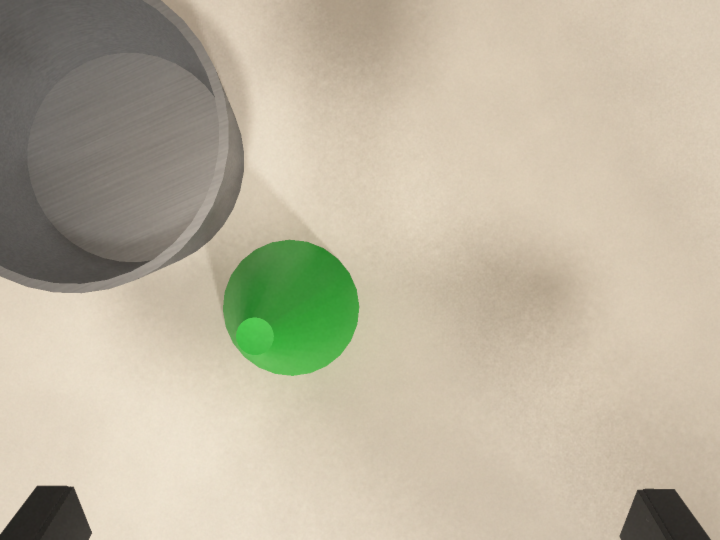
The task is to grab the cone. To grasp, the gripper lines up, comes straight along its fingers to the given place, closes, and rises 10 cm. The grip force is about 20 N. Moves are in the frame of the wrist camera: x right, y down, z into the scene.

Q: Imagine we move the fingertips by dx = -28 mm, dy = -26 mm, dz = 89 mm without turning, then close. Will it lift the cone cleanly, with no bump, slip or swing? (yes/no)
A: yes

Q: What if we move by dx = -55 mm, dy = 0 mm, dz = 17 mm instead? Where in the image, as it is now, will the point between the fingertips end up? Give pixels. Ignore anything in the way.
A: (121, 474)

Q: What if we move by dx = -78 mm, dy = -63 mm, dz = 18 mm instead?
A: (28, 209)

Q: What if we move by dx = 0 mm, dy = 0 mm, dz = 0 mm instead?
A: (352, 511)

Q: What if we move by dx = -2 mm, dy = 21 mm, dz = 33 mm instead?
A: (348, 527)
